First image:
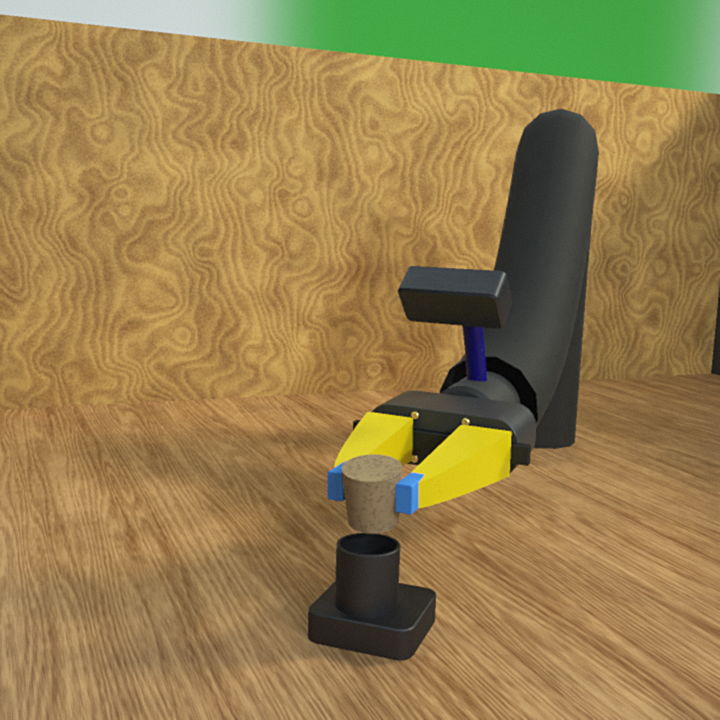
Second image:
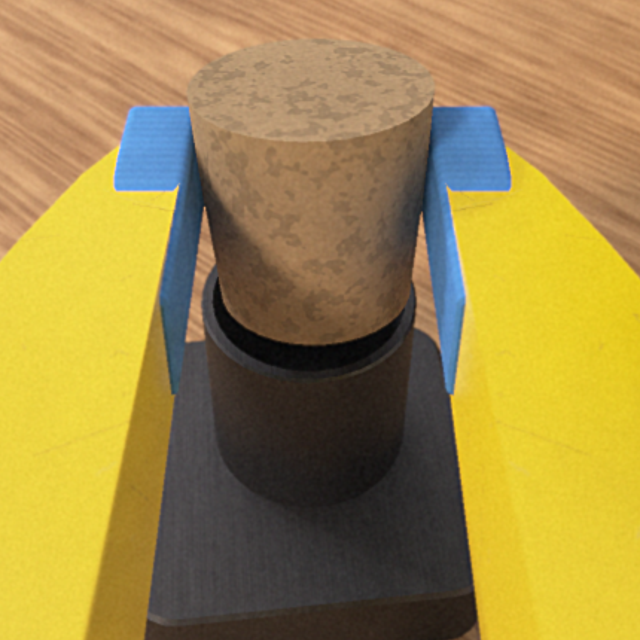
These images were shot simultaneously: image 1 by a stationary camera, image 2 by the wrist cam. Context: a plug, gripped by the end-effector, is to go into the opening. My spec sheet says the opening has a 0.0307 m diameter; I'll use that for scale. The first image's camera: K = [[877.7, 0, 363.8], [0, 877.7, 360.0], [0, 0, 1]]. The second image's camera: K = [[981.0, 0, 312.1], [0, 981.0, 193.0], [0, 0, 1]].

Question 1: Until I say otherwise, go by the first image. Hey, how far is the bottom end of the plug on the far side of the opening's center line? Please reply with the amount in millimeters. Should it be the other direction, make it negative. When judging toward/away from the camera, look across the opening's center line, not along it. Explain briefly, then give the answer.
The first image: lower end at (373,520), opening at (368,543)
The second image: lower end at (315,284), opening at (309,294)
Let g be the gap along the axis, d the offset away from the first image's camera, and s the offset to the right in the first image
s ≈ 2.3 mm
In the first image it looks 12.5 mm out along the axis: 0.93 g + 0.36 d = 12.5
In the second image it looks 1.5 mm out along the axis: 0.68 g - 0.67 d - 0.31 s = 1.5
Solving: g = 10.6 mm, d = 7.4 mm
=> +7.4

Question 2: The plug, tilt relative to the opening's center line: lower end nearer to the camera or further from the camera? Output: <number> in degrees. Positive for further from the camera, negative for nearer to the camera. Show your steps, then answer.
Lower end at (373,520)
30 mm back along its center line: (372,470)
If it were straight, that would be at (375,466)
The difference has a component of 2.8 px nearer to the camera
At about 0.53 px/mm, that's 2.8 / 0.53 = 5.3 mm
Its upper end leans asin(5.3 / 30) = 10° that way, so its lower end points further from the camera
=> +10

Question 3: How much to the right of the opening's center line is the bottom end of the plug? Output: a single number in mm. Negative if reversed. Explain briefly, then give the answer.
Lower end at (373,520), opening at (368,543)
Gap along the axis ≈ 10.5 mm
Pushed straight in, it lands at (372,538)
Its miss has a component of 4.2 px to the right
Scale that way ≈ 1.85 px/mm
Offset = 4.2 / 1.85 = 2.3 mm
=> +2.3
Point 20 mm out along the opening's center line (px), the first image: (369,507)
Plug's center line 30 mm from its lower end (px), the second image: (310,97)
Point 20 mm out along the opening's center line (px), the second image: (308,200)
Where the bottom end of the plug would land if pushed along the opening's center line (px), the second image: (315,331)

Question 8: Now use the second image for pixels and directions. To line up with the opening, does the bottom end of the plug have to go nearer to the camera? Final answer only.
No

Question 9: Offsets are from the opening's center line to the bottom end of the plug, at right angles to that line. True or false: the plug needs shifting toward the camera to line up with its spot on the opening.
False

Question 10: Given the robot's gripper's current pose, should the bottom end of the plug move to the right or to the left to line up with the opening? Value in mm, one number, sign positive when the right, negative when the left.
-1.0

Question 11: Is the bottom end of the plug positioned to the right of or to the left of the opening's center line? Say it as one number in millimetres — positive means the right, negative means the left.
+1.0
